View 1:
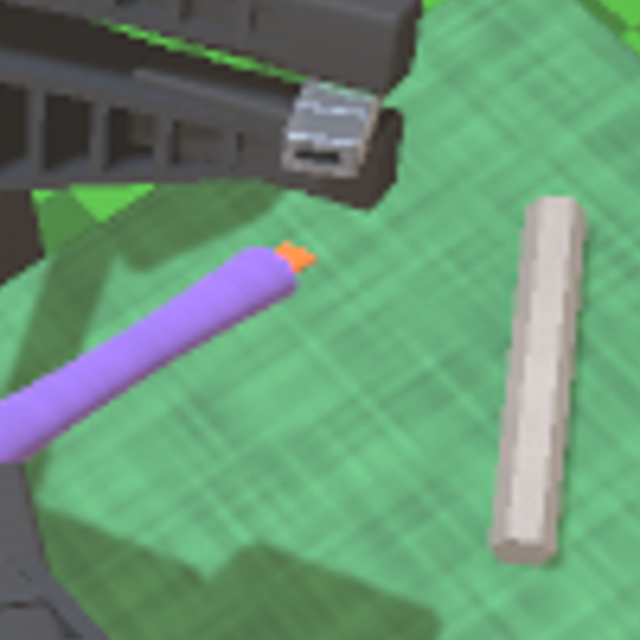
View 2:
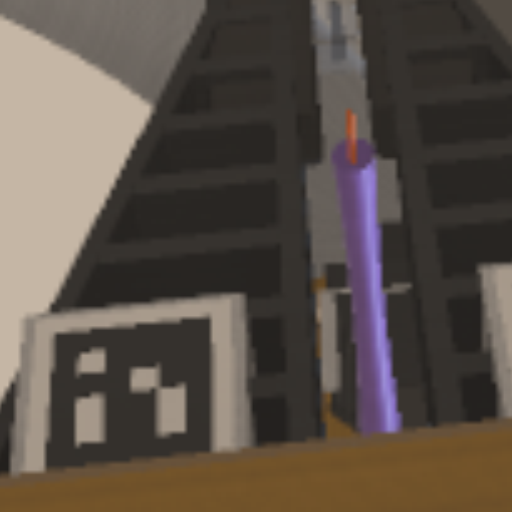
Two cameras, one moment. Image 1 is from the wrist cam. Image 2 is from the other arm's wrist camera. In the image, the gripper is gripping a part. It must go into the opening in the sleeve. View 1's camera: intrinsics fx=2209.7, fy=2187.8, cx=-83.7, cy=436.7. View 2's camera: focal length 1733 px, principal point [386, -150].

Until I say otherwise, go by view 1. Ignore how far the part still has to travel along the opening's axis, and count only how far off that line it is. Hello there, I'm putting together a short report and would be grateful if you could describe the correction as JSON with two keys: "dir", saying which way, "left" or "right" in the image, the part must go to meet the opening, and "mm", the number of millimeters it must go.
{"dir": "left", "mm": 1.6}

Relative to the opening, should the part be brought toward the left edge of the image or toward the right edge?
It should be brought toward the left edge.

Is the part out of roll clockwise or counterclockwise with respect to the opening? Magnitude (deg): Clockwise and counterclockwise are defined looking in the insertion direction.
Hard to tell from this view: somewhere between 10 deg clockwise and 28 deg counterclockwise. I'd look again from closer, or from another side.

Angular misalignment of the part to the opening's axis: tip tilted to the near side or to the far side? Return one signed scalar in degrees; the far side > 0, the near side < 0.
-6
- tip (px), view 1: [301, 251]
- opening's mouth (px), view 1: [319, 157]
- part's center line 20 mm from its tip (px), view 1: [172, 331]
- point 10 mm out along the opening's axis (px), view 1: [302, 203]
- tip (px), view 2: [349, 118]
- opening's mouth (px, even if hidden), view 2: [338, 43]
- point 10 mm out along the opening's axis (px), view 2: [343, 89]
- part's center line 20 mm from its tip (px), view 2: [362, 251]
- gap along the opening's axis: 19.8 mm
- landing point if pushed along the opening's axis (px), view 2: [339, 30]
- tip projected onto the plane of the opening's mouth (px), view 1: [335, 157]

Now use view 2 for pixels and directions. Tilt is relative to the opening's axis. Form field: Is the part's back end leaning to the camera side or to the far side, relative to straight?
The back end leans 27° to the camera side.

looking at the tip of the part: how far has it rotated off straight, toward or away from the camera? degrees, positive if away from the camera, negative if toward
+27°
